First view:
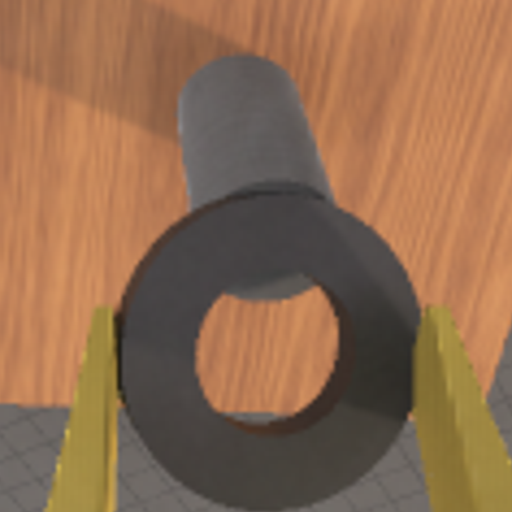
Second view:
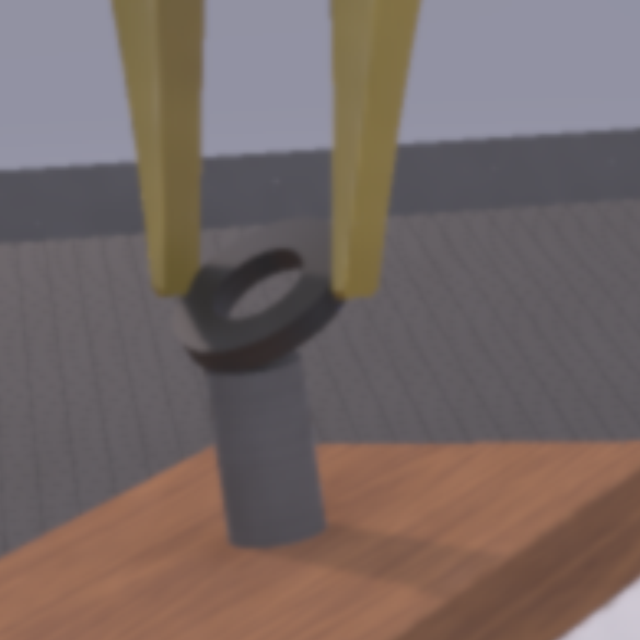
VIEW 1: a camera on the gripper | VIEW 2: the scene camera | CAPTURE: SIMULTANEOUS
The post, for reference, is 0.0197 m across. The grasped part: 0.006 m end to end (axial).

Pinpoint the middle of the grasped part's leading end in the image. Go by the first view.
[262, 342]
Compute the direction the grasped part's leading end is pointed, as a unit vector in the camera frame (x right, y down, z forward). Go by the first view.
[-0.22, 0.00, 0.98]
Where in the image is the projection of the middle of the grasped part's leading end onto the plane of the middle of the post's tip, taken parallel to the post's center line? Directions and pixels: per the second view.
[279, 352]
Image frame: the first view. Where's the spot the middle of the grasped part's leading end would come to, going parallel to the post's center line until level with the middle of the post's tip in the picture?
[252, 293]
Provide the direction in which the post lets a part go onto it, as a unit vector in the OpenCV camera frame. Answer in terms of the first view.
[-0.07, -0.50, 0.87]
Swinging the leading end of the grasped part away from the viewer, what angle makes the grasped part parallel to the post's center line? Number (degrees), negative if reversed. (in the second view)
-22.8
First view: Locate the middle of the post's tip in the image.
[270, 243]
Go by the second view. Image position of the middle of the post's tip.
[252, 363]
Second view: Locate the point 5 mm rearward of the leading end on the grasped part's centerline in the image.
[260, 287]
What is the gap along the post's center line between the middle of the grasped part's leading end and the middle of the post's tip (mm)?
9.8 mm
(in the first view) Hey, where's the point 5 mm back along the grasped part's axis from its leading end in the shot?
[274, 351]
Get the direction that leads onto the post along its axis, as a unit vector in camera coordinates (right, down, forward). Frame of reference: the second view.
[0.13, 0.99, 0.11]
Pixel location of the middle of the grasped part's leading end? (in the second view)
[272, 305]
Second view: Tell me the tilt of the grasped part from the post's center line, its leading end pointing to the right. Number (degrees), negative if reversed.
21.0
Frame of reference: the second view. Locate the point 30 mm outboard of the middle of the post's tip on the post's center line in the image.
[231, 216]
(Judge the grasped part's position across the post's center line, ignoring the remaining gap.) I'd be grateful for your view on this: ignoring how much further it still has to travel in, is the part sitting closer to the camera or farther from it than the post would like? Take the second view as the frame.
farther
